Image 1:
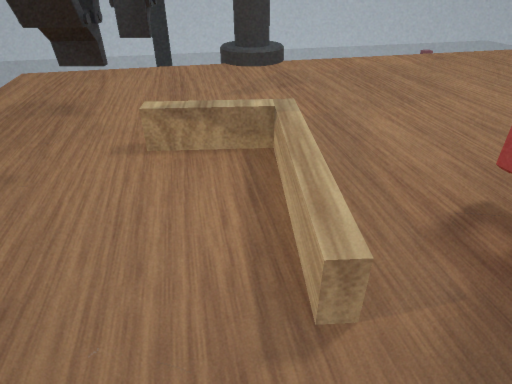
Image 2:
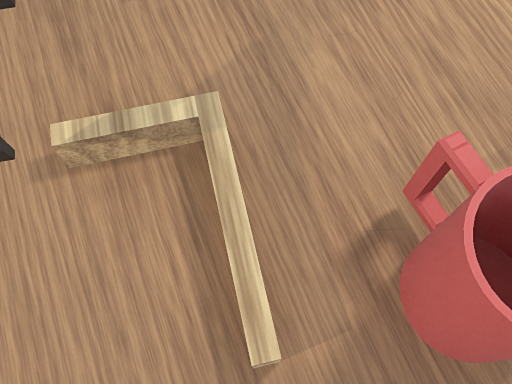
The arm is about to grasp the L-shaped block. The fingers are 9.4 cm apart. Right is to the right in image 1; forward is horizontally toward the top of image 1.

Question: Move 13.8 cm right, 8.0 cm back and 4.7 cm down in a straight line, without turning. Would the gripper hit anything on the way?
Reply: Yes.
